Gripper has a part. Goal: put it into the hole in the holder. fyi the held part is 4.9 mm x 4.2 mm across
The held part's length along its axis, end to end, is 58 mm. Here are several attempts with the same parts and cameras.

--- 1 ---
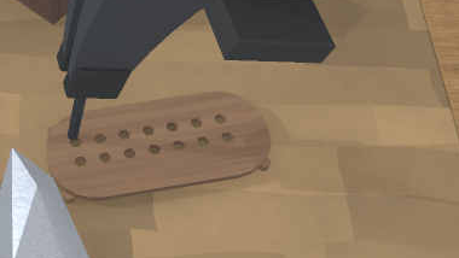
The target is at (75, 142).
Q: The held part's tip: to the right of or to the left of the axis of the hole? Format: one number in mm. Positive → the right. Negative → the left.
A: -1
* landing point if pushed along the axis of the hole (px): (72, 138)

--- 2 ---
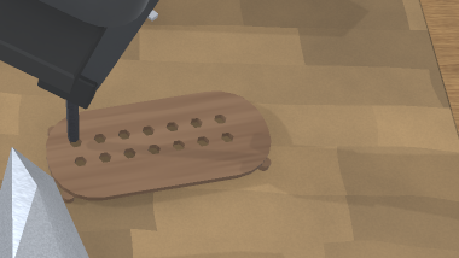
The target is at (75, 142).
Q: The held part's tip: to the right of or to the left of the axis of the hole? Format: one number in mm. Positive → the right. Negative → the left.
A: -1
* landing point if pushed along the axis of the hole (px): (73, 144)

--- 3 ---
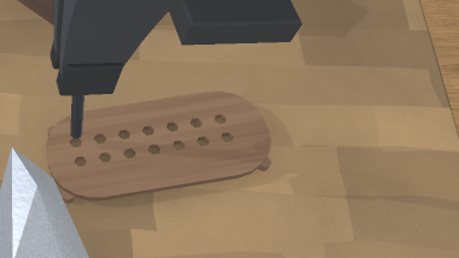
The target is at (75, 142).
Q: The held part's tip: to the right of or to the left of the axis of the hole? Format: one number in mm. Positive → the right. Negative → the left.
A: 0
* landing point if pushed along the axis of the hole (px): (75, 142)

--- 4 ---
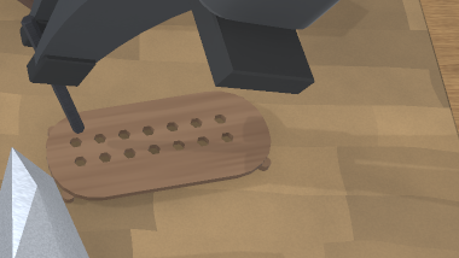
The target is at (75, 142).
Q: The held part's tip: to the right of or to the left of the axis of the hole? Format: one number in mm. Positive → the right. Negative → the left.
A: 1
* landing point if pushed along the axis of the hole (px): (78, 141)

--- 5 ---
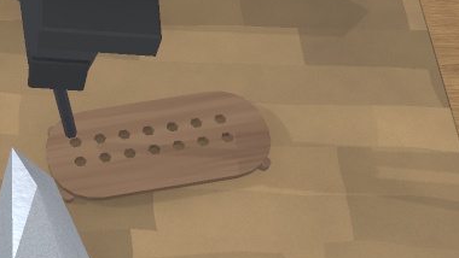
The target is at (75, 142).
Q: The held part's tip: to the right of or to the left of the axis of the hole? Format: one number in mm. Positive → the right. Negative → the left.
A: -2
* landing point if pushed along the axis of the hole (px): (70, 144)

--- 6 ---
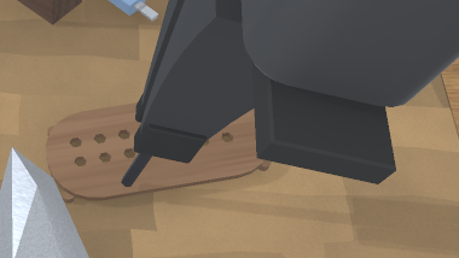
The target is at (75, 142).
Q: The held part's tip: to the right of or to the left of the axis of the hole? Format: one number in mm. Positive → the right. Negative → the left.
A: 22
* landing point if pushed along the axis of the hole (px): (125, 186)

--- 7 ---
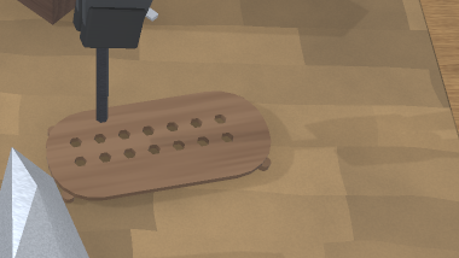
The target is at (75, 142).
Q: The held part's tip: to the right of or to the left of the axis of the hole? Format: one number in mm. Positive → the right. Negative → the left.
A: 10
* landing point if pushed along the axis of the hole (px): (100, 137)

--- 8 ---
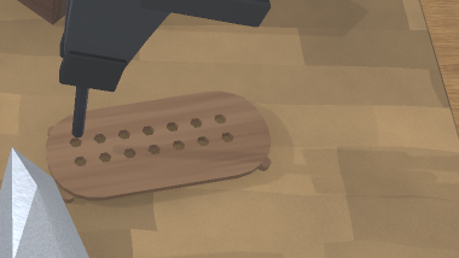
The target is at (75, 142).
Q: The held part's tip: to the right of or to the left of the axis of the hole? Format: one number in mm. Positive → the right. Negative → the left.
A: 1
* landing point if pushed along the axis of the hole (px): (76, 146)
